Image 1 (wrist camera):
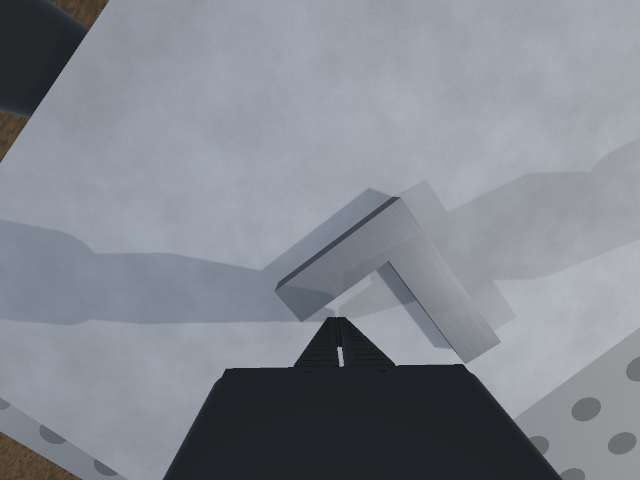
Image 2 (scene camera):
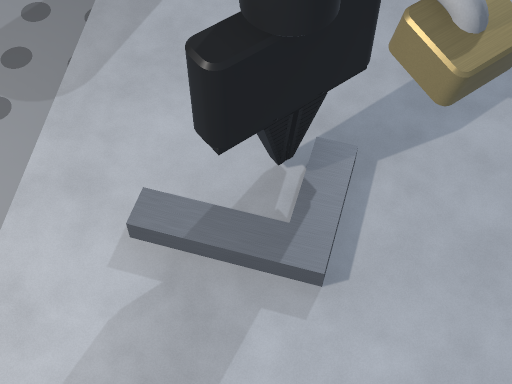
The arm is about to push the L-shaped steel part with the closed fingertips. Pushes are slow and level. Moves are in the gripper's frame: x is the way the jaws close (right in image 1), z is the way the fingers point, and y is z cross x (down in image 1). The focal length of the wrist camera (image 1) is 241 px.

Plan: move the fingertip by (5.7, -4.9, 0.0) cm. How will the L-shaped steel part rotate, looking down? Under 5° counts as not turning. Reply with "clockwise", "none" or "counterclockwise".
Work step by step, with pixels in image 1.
The push goes from (336, 322) to (422, 252).
In image 1, it goes mostly right.
The center of mass is at (393, 278).
The push's line passes through the center of mass.
Pushing right, through the center of mass, slides it with almost no turn.
Answer: none

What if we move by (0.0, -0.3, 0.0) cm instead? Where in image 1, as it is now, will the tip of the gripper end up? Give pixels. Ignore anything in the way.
(336, 319)

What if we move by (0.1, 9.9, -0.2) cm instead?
(337, 439)
